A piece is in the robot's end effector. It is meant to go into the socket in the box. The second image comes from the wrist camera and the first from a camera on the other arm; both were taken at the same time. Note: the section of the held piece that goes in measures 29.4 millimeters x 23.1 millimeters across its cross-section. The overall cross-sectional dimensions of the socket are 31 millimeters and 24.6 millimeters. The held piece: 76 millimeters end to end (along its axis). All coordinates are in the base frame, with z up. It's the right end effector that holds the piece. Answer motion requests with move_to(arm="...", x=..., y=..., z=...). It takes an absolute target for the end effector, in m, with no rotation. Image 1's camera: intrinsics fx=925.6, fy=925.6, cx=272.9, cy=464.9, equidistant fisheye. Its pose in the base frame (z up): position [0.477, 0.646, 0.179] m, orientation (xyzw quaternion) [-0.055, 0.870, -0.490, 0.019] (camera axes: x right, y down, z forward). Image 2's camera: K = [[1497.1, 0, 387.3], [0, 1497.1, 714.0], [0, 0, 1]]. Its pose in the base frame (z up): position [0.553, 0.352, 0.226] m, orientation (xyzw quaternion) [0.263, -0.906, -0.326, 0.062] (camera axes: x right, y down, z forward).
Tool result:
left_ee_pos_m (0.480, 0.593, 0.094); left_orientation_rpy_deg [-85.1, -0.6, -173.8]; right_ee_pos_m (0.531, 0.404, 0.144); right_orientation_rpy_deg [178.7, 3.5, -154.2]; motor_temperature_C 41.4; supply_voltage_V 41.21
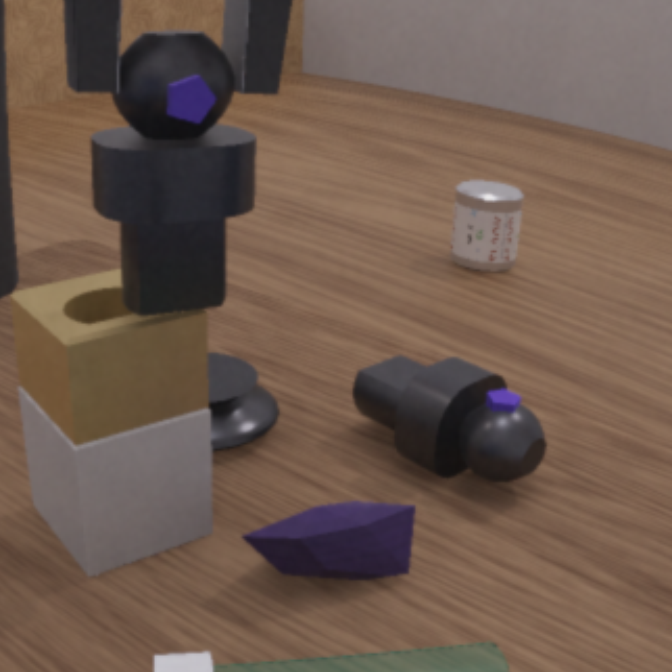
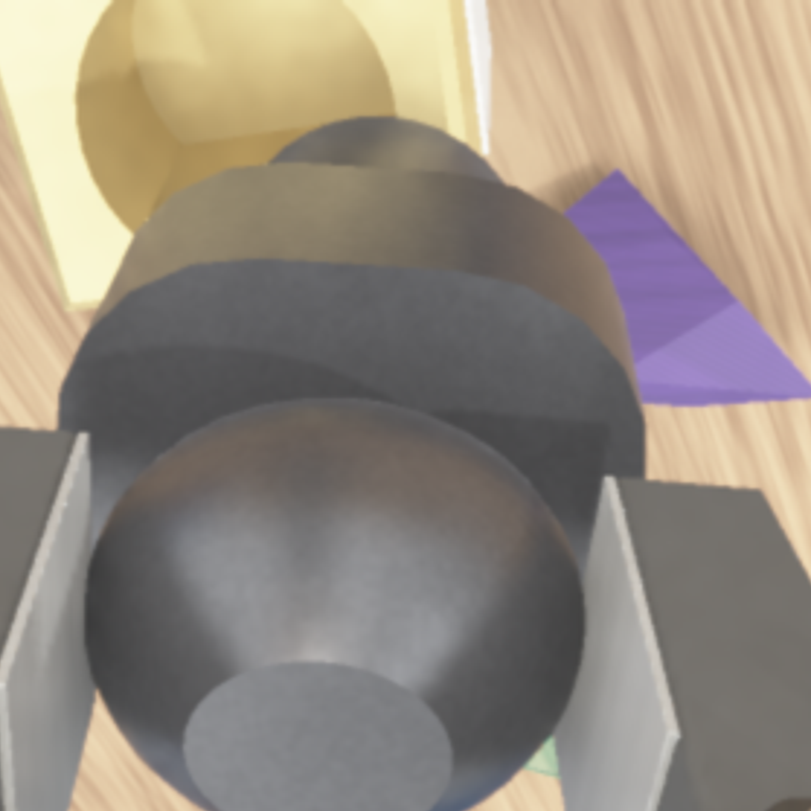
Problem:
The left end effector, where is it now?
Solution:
(0.480, 0.593, 0.094)
